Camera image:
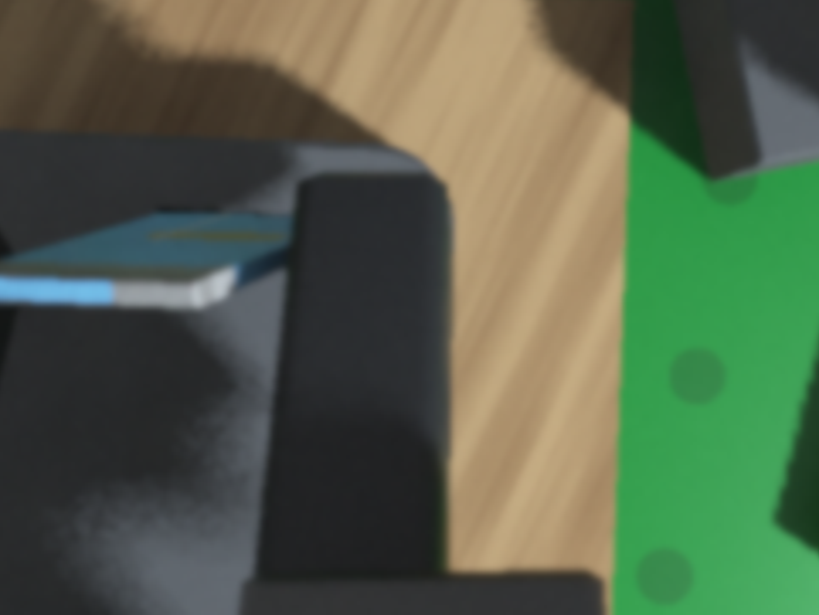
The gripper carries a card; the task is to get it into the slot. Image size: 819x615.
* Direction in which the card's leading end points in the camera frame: [0.29, -0.19, 0.94]
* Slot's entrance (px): [266, 225]
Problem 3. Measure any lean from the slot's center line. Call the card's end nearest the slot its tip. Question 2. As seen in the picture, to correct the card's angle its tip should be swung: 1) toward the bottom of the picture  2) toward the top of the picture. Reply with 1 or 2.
1
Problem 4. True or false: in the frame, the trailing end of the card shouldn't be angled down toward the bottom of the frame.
True
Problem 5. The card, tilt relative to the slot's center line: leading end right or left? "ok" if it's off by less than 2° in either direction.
Right
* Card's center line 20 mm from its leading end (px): [152, 261]
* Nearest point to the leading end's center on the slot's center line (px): [256, 224]
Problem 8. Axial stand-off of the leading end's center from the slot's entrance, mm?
Unclear when looking along the axis: roughly 0 to 9 mm. A look from the side would settle it.
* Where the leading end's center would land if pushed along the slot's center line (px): [265, 225]
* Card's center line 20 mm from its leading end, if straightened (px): [211, 217]
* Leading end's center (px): [256, 224]
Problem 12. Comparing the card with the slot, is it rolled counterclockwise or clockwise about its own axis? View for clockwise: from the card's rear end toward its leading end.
Counterclockwise
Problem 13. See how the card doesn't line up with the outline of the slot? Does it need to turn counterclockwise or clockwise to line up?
clockwise
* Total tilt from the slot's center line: 20.9°
